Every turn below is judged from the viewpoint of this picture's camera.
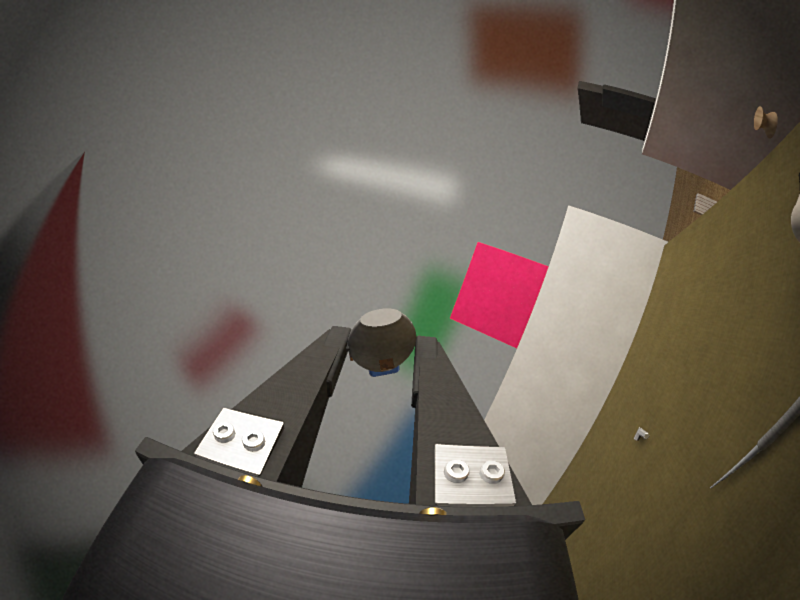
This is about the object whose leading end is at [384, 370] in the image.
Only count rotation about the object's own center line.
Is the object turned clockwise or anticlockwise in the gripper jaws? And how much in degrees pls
18 degrees anticlockwise
